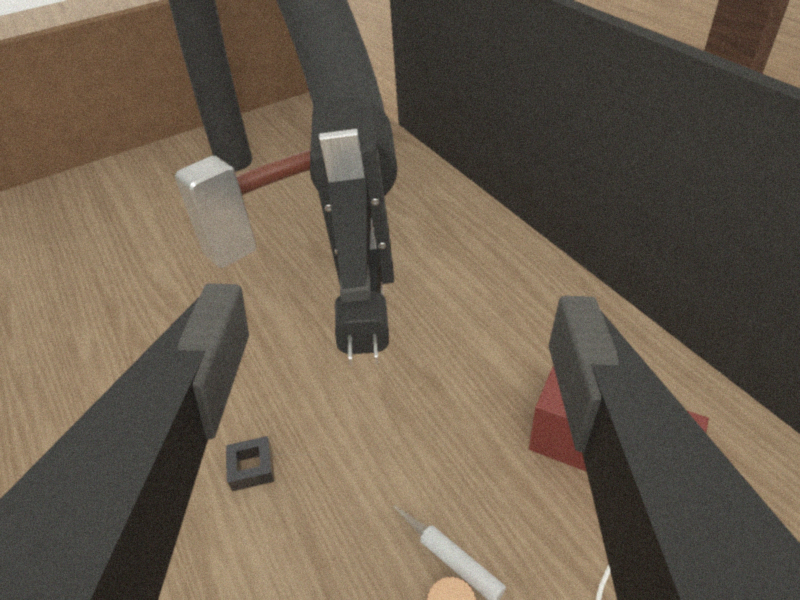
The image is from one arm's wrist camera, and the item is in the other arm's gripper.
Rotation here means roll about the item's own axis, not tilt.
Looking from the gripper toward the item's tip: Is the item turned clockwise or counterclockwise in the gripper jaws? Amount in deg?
counterclockwise, 5.0°
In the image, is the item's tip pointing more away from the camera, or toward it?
toward
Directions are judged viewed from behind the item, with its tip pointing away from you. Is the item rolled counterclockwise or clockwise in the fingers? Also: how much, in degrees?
counterclockwise, 5.0°
